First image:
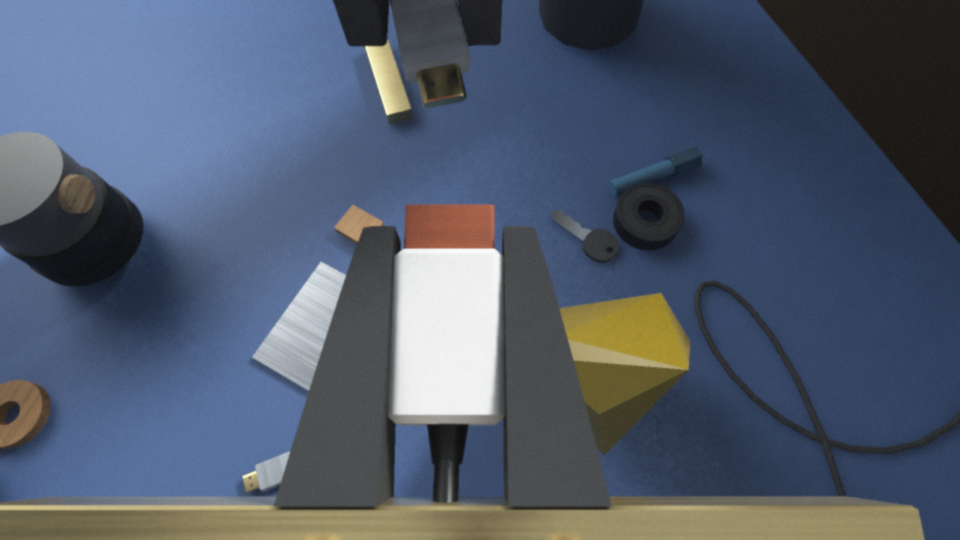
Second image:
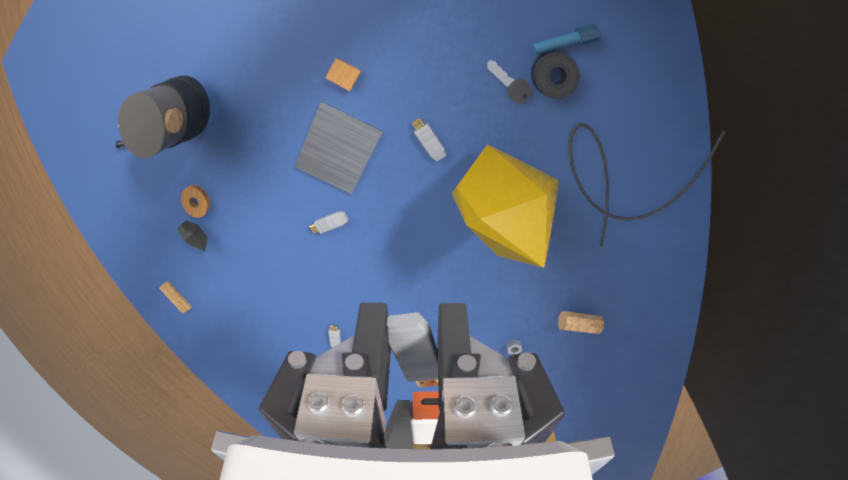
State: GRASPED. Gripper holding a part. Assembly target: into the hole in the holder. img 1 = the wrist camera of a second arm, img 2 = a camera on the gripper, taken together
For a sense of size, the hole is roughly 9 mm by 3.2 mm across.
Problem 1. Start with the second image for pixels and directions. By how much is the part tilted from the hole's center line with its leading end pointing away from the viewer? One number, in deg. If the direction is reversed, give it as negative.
0

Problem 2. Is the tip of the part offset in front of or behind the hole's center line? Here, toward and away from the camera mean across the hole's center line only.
in front

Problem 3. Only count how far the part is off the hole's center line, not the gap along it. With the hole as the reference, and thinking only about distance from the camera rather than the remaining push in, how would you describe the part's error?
Closer to the camera than the target

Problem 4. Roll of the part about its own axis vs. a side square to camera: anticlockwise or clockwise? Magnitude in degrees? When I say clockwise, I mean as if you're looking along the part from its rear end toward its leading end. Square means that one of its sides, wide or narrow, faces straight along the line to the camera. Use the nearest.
19 degrees clockwise

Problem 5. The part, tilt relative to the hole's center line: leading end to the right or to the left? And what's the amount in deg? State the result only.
12 degrees right

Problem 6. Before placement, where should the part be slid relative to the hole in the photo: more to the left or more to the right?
It should be slid more to the right.

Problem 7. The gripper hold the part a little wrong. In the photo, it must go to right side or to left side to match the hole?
Right side
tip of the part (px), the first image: [444, 101]
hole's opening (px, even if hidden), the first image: [451, 215]
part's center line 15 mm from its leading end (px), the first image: [430, 34]
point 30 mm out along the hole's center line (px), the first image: [453, 70]
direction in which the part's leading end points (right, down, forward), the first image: [0.20, 0.94, -0.29]
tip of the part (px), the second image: [429, 383]
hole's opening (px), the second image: [431, 401]
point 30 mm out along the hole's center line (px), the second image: [433, 362]
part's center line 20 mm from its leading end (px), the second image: [416, 353]
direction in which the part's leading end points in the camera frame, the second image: [0.20, 0.77, 0.61]
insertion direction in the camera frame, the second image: [0.00, 0.78, 0.63]
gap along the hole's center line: 20.9 mm
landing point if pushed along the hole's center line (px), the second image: [428, 408]
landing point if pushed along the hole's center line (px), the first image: [442, 208]
